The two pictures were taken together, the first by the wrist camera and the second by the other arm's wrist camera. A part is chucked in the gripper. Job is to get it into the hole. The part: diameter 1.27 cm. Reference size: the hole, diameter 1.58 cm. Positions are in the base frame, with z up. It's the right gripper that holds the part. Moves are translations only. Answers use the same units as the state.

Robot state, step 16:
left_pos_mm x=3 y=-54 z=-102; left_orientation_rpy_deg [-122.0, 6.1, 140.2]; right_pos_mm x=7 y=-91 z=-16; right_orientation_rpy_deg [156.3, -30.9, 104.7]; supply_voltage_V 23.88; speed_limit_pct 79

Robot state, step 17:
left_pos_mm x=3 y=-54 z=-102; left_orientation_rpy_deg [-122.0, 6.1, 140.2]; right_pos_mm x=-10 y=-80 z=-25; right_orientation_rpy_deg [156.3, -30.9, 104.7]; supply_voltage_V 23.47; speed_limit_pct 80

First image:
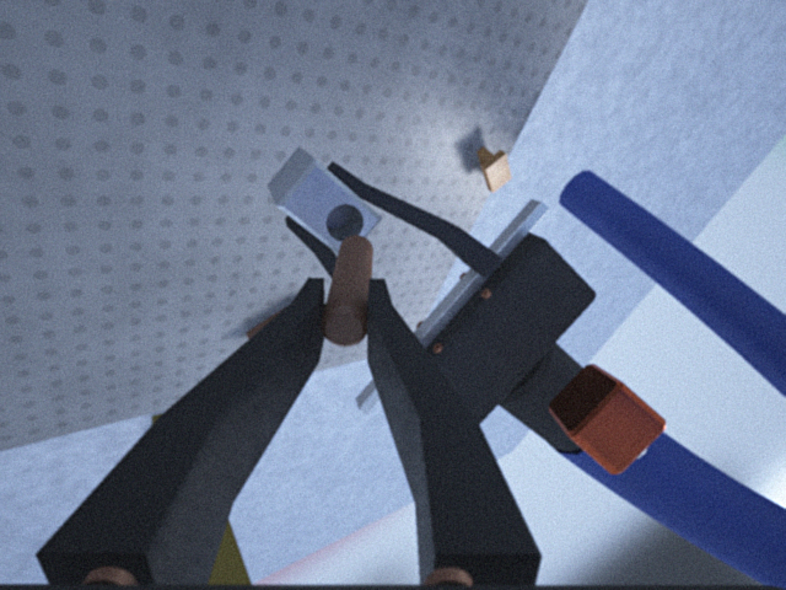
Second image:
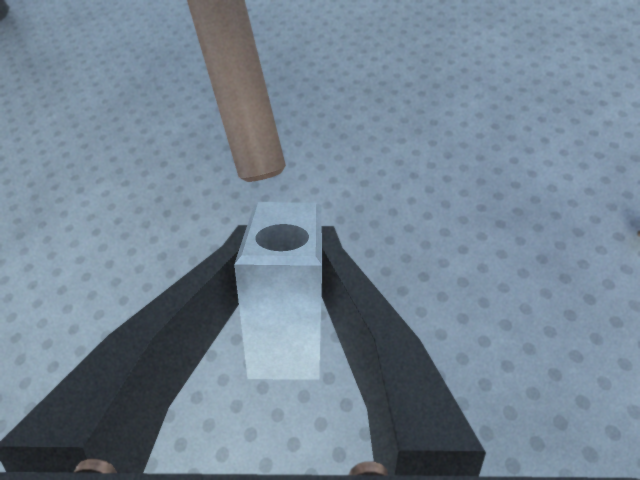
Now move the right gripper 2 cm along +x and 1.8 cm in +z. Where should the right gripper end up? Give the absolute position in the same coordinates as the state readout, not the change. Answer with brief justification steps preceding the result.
Now at x=-10 y=-80 z=-25
Move by x=20 y=0 z=18
x: -10 + 20 = 10
y: -80 + 0 = -80
z: -25 + 18 = -7
Answer: x=10 y=-80 z=-7
